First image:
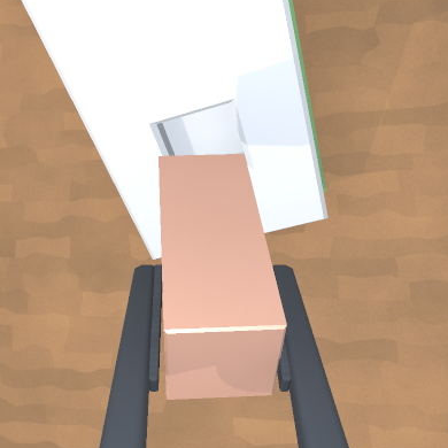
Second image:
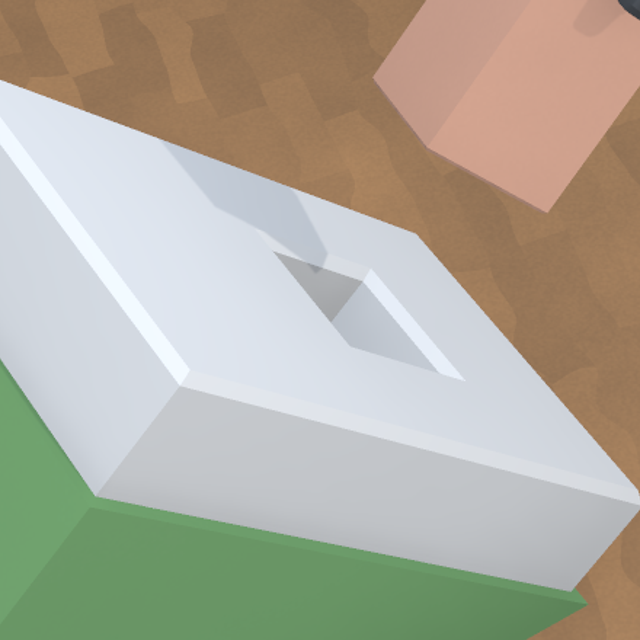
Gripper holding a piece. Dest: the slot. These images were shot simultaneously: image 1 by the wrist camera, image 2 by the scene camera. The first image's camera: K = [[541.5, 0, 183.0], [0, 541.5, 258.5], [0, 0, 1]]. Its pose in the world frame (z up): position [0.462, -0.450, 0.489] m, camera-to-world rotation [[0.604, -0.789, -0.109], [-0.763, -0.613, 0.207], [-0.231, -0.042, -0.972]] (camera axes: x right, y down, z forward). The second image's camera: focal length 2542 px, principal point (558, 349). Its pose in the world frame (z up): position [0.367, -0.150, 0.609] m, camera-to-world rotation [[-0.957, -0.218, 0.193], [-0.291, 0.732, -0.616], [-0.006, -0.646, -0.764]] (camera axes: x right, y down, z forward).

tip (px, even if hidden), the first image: (200, 189)
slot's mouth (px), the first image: (203, 148)
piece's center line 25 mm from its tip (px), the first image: (207, 244)
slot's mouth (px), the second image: (360, 305)
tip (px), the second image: (457, 147)
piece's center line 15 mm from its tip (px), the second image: (513, 68)
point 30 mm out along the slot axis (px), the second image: (475, 159)
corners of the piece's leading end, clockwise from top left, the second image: (374, 83), (485, 145), (541, 212), (426, 150)
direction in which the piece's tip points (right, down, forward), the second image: [-0.58, 0.78, 0.22]
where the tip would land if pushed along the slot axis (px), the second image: (339, 299)
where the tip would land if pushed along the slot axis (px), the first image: (198, 135)
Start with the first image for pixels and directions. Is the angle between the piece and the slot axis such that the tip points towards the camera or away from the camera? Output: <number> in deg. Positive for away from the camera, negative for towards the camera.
0.8
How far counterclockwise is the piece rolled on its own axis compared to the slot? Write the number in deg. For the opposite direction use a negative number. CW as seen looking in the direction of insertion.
-18.1
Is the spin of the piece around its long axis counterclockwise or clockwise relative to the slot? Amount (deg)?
18.1 degrees clockwise
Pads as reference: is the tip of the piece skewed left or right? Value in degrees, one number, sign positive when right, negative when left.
-2.9
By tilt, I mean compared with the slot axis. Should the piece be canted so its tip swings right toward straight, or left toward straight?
Right
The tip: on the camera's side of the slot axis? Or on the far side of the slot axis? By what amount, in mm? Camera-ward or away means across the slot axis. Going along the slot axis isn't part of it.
5.2 mm to the camera's side
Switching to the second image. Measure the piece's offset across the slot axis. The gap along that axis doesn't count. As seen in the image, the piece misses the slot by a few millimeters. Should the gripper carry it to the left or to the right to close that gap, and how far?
To the right, 3.2 mm
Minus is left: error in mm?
-3.2 mm
